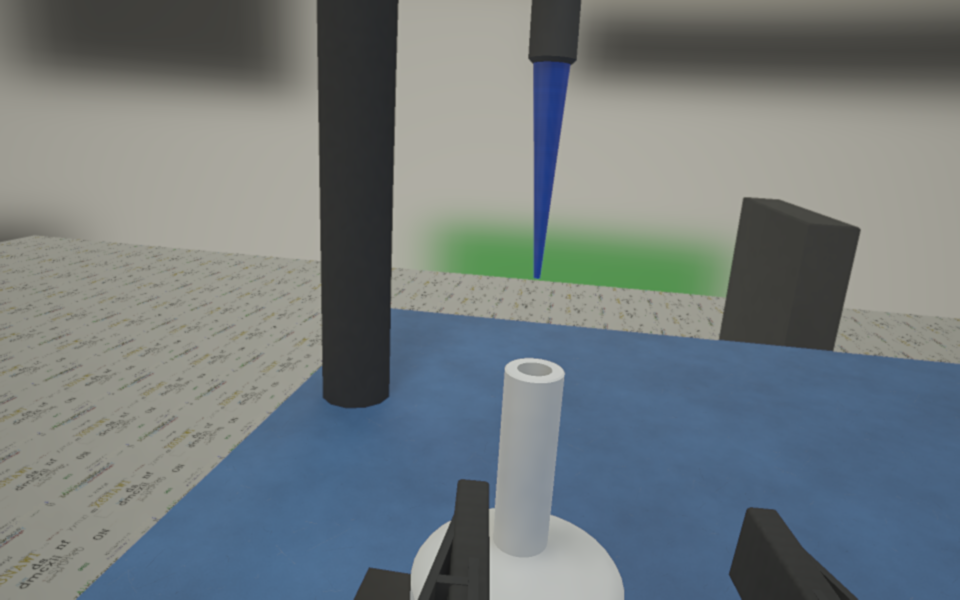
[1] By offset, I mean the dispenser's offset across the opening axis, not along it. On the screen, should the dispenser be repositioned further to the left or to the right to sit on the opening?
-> It should be repositioned further to the right.
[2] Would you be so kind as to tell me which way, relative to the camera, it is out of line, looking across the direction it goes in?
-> Away from the camera
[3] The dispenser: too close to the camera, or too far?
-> Too far
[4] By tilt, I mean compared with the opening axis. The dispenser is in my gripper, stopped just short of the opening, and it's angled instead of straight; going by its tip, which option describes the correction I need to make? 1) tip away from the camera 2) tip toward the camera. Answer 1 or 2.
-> 1
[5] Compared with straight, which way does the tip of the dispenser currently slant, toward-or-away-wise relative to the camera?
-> Toward the camera
